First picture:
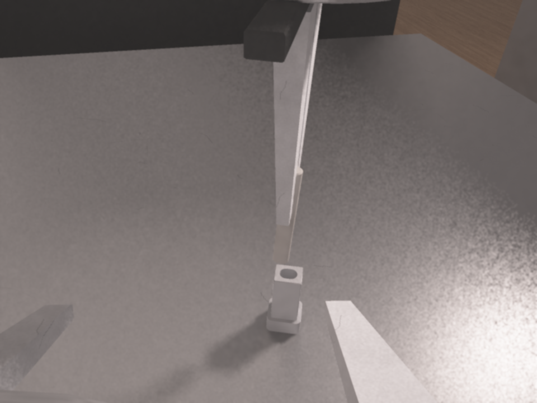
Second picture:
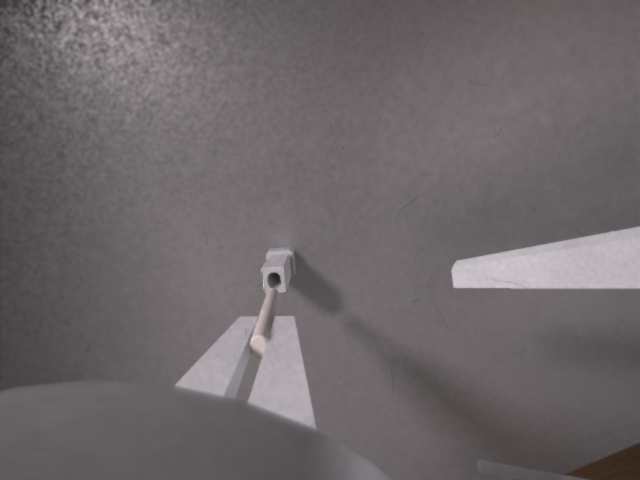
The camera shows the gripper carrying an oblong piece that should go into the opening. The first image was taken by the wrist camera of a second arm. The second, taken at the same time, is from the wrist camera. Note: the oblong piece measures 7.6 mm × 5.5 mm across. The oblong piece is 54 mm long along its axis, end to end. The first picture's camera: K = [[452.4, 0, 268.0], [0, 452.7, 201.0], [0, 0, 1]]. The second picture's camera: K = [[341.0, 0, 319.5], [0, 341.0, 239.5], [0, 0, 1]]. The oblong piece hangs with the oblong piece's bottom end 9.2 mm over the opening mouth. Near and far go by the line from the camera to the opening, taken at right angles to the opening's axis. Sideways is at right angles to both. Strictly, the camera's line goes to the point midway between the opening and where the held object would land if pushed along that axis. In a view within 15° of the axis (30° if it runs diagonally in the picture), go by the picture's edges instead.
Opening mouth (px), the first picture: (288, 273)
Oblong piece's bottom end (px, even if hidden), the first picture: (280, 259)
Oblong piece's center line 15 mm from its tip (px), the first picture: (283, 237)
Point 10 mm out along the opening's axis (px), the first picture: (289, 259)
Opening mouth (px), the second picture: (274, 280)
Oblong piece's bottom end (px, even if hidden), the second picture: (273, 295)
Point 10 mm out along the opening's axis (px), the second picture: (271, 287)
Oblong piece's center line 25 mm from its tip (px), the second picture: (267, 314)
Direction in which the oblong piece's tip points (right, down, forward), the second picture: [-0.05, -0.14, 0.99]
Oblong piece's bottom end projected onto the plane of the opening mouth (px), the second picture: (275, 289)
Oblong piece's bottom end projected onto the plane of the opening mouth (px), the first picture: (279, 272)

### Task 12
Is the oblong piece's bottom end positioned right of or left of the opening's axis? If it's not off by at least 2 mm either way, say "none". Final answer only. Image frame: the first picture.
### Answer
Left

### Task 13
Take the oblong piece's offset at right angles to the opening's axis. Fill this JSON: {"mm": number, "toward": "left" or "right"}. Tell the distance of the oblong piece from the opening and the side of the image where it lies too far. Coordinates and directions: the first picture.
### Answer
{"mm": 4.4, "toward": "left"}

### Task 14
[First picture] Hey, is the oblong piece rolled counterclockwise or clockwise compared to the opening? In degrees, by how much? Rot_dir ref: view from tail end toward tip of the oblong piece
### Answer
4° clockwise

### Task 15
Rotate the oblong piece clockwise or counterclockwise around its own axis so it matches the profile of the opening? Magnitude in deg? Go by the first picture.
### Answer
4° counterclockwise
